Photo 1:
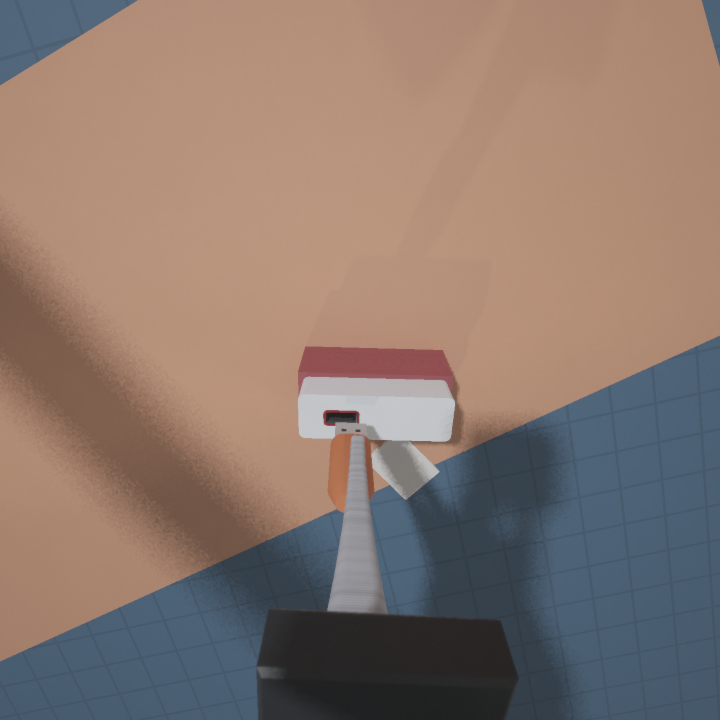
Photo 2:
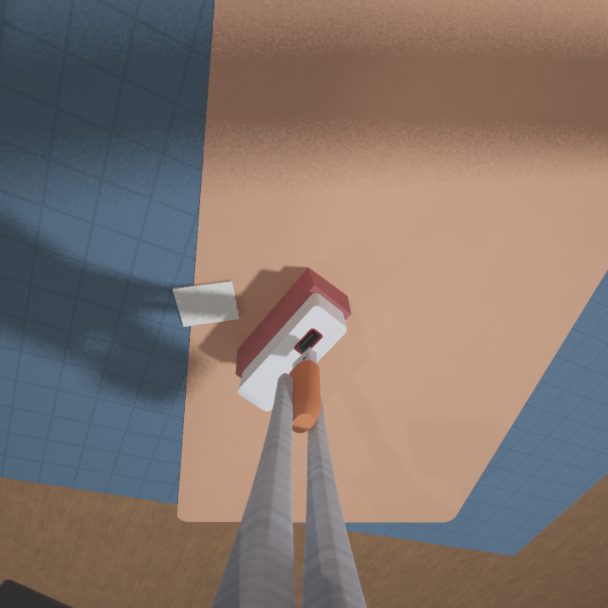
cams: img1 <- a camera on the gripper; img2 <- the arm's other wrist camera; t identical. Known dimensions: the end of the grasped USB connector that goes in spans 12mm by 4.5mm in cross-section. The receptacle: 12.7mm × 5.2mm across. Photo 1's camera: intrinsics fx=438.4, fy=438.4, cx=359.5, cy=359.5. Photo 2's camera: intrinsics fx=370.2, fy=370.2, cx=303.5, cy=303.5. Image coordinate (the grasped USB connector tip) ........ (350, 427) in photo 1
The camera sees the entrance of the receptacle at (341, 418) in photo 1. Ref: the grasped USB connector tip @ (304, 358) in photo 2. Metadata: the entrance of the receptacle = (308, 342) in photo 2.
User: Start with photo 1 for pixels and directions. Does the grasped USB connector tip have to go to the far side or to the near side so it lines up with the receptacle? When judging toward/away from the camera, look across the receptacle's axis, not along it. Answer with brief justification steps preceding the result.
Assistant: Photo 1: tip at (350, 427), receptacle at (341, 418)
Photo 2: tip at (304, 358), receptacle at (308, 342)
Let g be the gap along the axis, d the offset away from photo 1's camera, and s the offset to the right in photo 1
s ≈ 3.9 mm
In photo 1 it looks 3.3 mm out along the axis: 0.5 g + 0.86 d - 0.02 s = 3.3
In photo 2 it looks 7.3 mm out along the axis: 0.48 g - 0.6 d + 0.65 s = 7.3
Solving: g = 8.6 mm, d = -1.1 mm
So: Far side

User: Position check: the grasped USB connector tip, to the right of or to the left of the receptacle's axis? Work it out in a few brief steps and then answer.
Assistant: Tip at (350, 427), receptacle at (341, 418)
Gap along the axis ≈ 8.6 mm
Pushed straight in, it lands at (351, 416)
Its miss has a component of 9.5 px right
Scale that way ≈ 2.44 px/mm
Offset = 9.5 / 2.44 = 3.9 mm
So: Right

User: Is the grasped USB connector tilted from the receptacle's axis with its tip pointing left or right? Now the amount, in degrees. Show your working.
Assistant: Tip at (350, 427)
10 mm back along its center line: (350, 441)
If it were straight, that would be at (350, 441)
The difference has a component of 0.7 px right
At about 2.7 px/mm, that's 0.7 / 2.7 = 0.3 mm
Its back end leans asin(0.3 / 10) = 2° that way, so its tip points left
So: 2 degrees left
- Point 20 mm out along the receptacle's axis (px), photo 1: (339, 445)
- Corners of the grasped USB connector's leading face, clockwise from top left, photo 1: (335, 421), (366, 423), (365, 433), (335, 431)
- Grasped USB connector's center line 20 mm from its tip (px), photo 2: (303, 383)
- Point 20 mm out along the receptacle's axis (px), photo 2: (308, 364)
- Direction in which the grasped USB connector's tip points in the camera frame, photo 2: [0.02, -0.40, 0.92]
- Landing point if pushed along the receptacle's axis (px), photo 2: (304, 348)
